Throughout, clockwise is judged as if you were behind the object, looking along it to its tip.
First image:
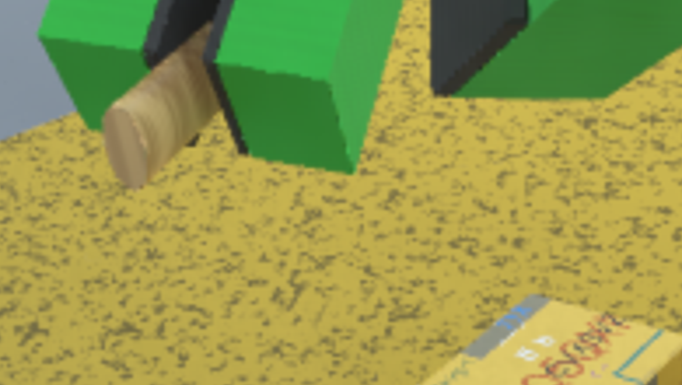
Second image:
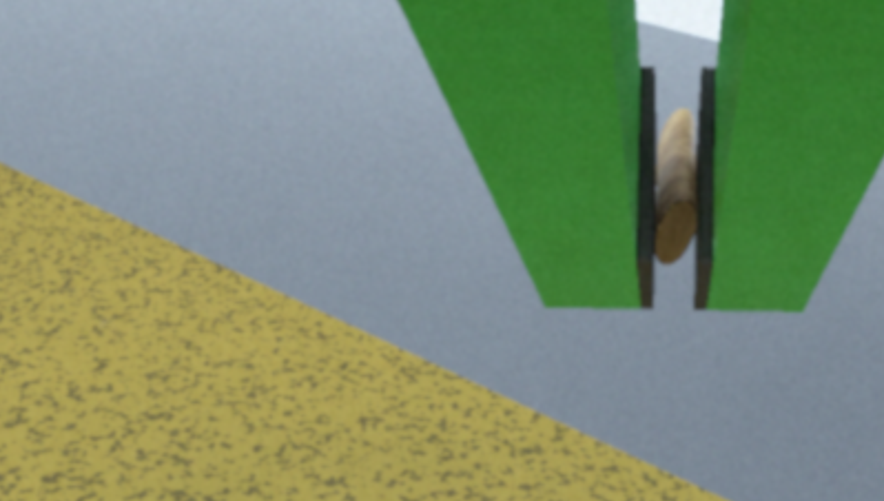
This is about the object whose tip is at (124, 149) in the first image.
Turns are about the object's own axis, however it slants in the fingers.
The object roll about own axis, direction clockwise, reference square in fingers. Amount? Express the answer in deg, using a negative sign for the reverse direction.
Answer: +18
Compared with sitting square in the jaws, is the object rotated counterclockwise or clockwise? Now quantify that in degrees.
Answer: 18° clockwise
